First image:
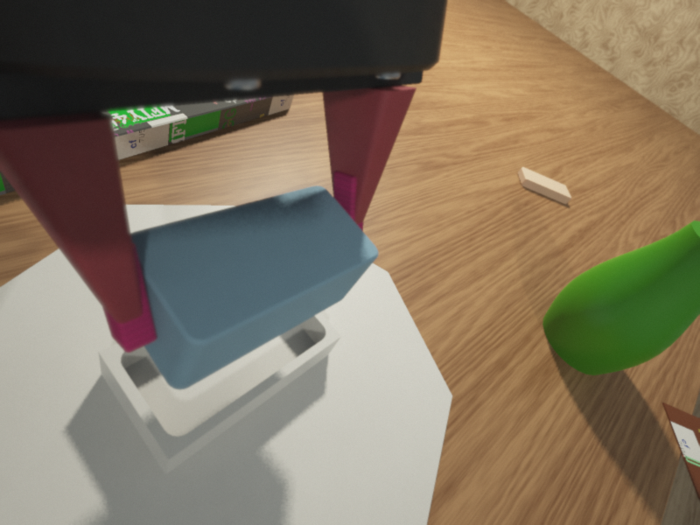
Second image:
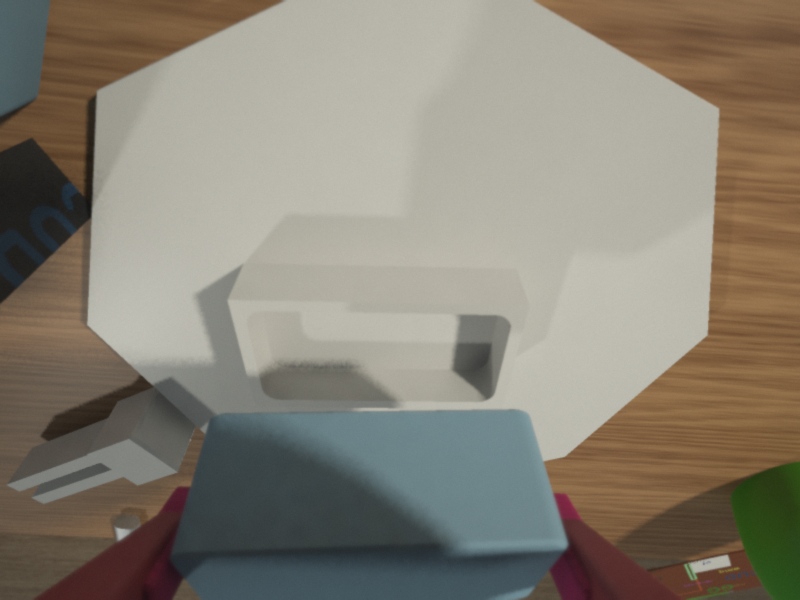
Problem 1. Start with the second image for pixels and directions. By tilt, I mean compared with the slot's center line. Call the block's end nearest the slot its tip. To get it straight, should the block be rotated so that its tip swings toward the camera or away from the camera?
Away from the camera

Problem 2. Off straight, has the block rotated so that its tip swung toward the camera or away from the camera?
Toward the camera

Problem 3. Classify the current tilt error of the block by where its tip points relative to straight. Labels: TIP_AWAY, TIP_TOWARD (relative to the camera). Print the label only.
TIP_TOWARD

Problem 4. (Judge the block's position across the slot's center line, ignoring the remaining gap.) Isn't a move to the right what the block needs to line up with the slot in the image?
Yes

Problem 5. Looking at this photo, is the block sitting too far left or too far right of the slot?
It's sitting too far left.

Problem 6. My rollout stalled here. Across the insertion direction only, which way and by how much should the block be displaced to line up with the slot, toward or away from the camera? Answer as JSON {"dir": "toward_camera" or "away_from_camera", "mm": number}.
{"dir": "away_from_camera", "mm": 1.0}

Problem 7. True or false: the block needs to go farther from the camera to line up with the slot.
True

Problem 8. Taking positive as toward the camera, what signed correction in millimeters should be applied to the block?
-1.0 mm

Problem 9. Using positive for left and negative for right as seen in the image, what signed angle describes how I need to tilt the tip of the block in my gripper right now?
-3°

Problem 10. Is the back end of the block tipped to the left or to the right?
right

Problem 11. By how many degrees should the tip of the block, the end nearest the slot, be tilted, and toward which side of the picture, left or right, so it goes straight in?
3° to the right
